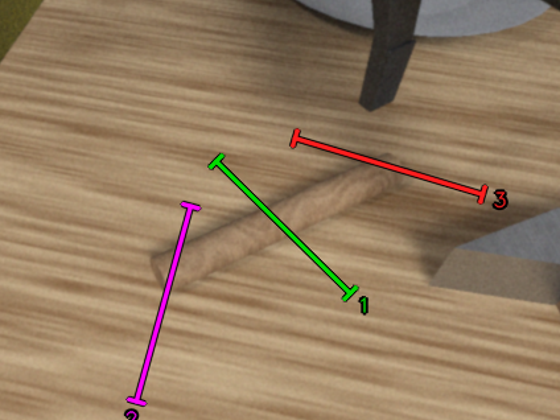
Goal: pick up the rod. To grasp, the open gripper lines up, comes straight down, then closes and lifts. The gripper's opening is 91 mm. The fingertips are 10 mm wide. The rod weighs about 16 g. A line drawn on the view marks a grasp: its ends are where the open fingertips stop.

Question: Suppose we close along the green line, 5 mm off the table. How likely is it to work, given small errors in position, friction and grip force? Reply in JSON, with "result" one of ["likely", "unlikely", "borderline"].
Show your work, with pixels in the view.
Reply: Open fingertips: (216, 161) and (350, 293)
Way in: clear.
The fingers overlap it by 12 mm from their tips.
Width at the pads: 17 mm
Once gripped, the pads press on it about 5° from head-on.
Weight: about 16 g
Center of mass: (283, 218), 1 mm horizontally from the middle of where it's gripped
The pads can hold that.
Answer: {"result": "likely"}
